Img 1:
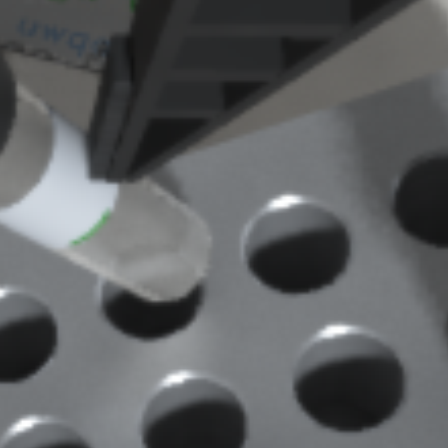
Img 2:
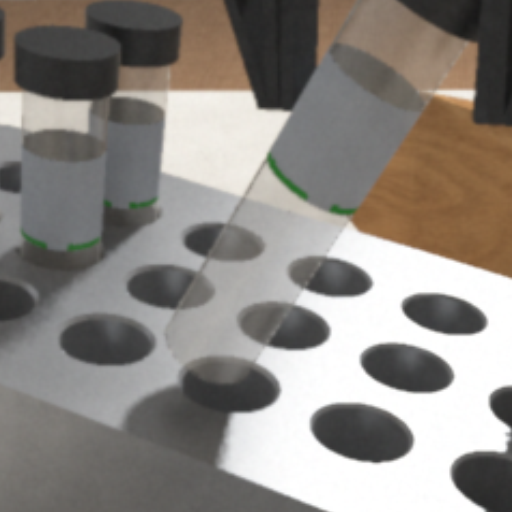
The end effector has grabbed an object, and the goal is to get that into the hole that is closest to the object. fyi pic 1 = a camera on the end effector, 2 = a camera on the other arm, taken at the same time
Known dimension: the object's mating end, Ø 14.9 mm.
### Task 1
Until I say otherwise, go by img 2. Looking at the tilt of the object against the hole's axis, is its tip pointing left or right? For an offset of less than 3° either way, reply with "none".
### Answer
Left

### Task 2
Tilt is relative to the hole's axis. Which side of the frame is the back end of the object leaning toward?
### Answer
Right

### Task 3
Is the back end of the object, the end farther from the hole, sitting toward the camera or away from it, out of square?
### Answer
Toward the camera

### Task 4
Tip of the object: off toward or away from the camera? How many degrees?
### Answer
Away, 3°

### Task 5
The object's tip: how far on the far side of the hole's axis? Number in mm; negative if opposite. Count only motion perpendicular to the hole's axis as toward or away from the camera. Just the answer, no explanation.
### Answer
-1
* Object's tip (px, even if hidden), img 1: (168, 255)
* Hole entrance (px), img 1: (150, 291)
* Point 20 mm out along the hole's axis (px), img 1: (136, 230)
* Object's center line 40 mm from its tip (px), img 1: (41, 176)
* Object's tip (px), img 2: (204, 354)
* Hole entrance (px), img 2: (229, 383)
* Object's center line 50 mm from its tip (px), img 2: (375, 81)
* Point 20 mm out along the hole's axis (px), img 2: (245, 272)
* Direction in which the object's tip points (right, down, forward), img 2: [-0.47, 0.65, 0.60]
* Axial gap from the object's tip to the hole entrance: 5 mm
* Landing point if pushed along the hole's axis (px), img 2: (200, 382)
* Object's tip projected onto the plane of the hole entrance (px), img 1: (170, 270)
